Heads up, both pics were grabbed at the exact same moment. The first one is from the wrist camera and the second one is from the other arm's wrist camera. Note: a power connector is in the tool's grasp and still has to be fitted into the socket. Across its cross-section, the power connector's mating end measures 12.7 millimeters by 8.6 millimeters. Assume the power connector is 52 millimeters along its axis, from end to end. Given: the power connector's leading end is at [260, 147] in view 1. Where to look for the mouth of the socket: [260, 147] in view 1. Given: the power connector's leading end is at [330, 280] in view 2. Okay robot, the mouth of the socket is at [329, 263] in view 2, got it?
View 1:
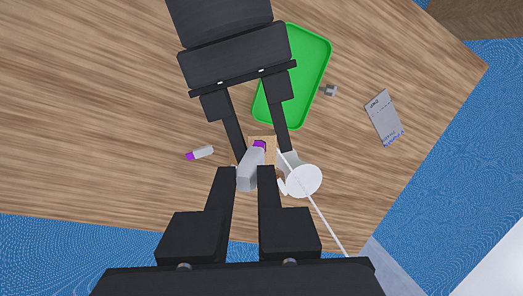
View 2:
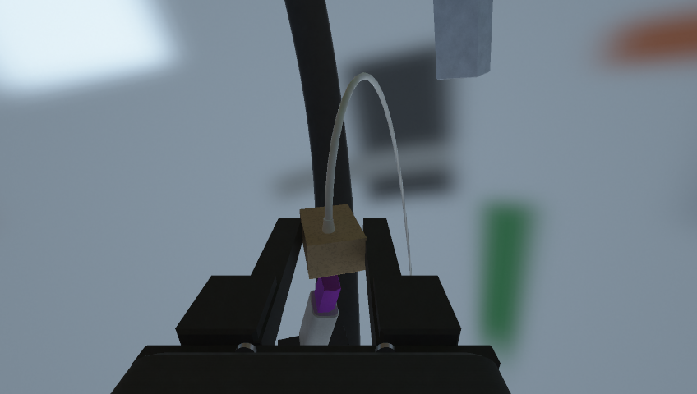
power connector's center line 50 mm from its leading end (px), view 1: [244, 182]
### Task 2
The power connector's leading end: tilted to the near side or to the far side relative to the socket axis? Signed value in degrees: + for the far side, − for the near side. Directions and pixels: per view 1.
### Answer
-4
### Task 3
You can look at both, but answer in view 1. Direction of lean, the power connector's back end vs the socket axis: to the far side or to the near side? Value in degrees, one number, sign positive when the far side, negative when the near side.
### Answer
4
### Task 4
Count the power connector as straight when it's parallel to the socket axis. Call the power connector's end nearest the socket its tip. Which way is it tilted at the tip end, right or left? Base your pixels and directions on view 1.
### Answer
right
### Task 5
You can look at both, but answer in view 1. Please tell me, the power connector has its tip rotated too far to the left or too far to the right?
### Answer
Too far to the right.
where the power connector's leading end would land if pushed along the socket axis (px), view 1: [260, 144]
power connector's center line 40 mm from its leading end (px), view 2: [314, 335]
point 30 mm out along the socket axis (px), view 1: [261, 162]
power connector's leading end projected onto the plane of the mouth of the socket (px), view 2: [330, 267]
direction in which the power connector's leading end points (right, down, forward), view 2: [0.25, -0.87, -0.42]
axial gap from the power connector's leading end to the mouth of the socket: 7.8 mm
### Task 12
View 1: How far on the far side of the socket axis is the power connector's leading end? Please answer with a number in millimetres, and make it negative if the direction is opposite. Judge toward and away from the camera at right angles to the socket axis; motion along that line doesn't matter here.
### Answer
-3.0
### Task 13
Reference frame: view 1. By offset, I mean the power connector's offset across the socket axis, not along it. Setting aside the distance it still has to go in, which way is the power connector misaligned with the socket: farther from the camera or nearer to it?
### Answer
Nearer
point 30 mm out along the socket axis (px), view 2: [330, 309]
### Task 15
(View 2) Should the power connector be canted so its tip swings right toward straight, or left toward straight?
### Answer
Left
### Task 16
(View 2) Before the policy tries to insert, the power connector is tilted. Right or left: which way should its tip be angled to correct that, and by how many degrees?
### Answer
Left, 14 degrees
